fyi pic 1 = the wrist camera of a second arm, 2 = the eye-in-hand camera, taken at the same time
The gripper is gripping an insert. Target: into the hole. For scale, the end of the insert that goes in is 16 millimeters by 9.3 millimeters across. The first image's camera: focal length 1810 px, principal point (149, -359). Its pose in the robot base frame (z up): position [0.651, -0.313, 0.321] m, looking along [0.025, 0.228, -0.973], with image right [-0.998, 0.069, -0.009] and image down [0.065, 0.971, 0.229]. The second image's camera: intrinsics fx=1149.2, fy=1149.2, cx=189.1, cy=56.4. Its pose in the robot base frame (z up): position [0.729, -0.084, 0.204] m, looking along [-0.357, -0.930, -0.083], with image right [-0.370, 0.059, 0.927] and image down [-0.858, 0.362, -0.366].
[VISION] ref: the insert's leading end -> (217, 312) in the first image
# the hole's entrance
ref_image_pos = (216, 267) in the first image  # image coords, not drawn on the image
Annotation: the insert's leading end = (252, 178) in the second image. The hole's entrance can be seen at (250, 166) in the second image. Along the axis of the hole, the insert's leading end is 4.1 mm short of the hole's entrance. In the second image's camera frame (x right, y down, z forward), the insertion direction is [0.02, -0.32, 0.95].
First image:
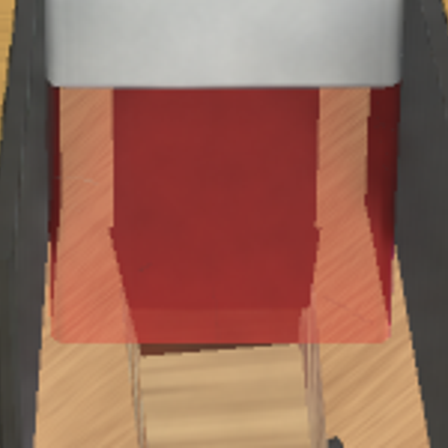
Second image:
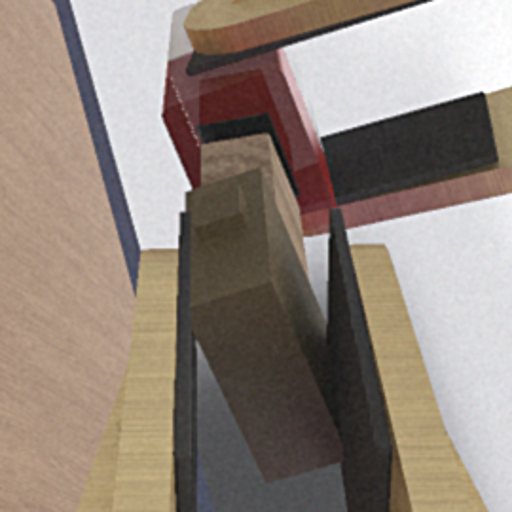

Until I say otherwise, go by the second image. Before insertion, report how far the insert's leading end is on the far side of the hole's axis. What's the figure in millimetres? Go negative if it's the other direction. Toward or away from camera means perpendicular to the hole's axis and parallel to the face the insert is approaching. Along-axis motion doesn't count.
0
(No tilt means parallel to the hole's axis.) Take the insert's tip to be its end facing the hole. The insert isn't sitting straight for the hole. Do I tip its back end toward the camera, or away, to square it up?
Toward
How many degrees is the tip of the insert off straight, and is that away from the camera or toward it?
6.0°, toward the camera
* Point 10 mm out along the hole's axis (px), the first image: (215, 374)
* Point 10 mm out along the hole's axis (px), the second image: (253, 196)
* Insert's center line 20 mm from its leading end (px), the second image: (258, 260)
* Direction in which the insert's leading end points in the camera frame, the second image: [0.01, -0.42, 0.91]
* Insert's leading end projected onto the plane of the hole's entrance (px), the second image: (251, 166)
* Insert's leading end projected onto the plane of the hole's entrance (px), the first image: (217, 267)
